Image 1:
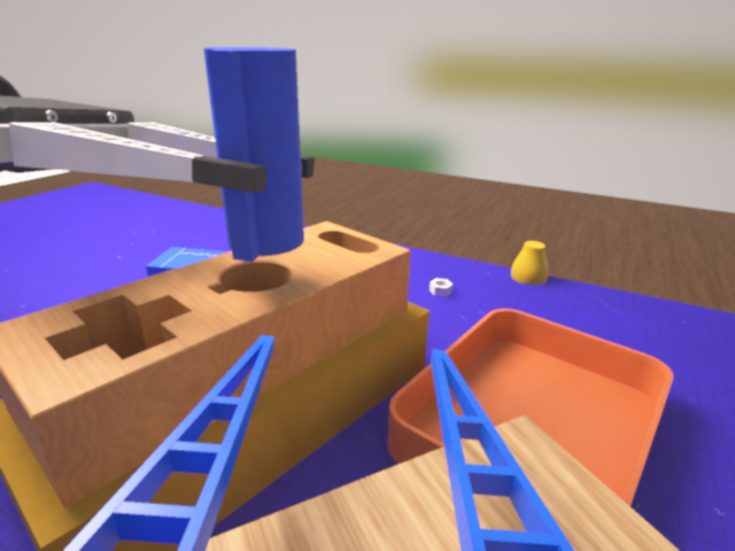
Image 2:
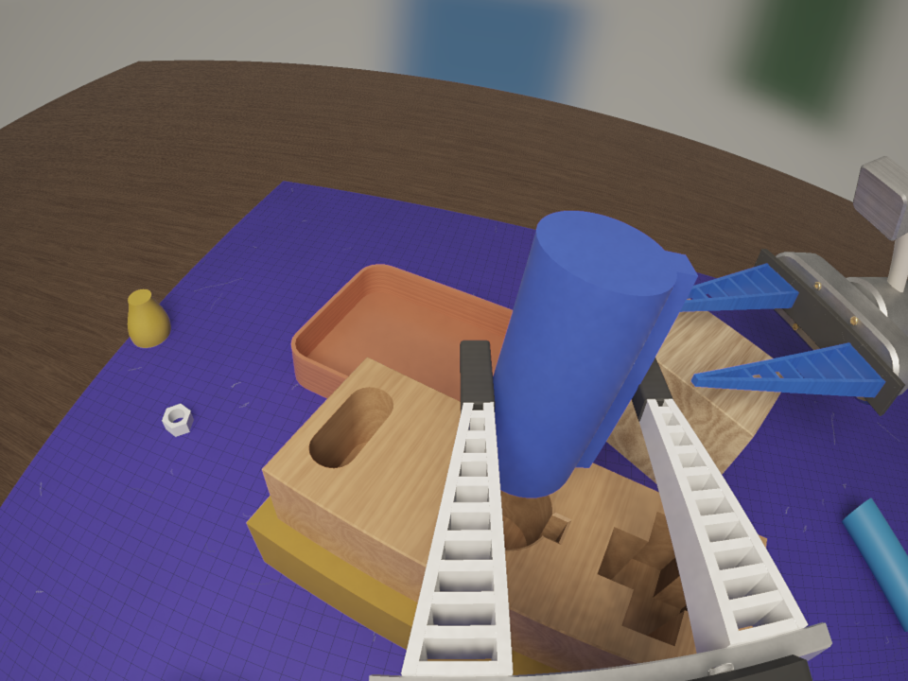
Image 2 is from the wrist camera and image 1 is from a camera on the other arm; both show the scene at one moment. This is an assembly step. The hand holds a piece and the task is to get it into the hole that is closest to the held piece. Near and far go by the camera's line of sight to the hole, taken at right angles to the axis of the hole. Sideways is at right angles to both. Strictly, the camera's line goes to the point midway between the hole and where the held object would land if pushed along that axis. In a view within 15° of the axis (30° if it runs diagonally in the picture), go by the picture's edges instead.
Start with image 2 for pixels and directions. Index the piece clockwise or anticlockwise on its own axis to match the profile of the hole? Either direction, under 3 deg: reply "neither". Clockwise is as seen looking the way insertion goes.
Clockwise
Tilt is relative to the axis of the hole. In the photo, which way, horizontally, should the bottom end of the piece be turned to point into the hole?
Right
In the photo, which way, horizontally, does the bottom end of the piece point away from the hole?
Left
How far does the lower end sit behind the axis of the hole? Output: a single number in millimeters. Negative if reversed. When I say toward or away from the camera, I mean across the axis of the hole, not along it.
8.8
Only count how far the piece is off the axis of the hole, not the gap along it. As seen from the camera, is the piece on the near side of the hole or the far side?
far
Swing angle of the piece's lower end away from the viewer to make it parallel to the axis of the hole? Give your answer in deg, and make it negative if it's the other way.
1
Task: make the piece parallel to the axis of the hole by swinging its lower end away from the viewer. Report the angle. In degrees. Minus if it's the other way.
1
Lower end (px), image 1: [266, 240]
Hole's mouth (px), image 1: [256, 274]
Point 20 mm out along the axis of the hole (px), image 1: [253, 237]
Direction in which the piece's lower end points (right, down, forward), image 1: [-0.02, 0.89, 0.46]
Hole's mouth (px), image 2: [505, 503]
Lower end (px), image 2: [523, 453]
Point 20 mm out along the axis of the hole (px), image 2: [517, 474]
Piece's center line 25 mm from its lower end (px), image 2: [544, 405]
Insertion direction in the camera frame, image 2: [-0.12, 0.73, 0.68]
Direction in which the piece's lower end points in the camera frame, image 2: [-0.16, 0.73, 0.67]
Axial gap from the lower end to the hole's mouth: 20.3 mm
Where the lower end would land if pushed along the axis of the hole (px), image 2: [510, 484]
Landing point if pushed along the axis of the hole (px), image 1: [269, 279]
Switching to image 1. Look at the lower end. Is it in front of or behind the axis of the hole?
In front
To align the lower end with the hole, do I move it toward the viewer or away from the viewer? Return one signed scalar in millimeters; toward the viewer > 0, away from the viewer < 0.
-6.3
